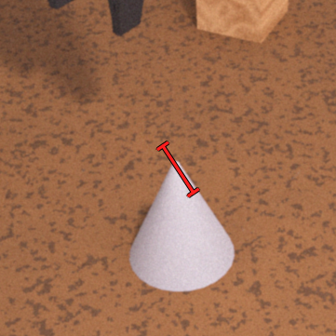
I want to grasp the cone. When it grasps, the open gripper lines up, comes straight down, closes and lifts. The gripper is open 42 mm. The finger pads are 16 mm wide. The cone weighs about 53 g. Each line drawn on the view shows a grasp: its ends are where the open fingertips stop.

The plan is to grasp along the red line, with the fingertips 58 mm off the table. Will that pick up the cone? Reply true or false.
true
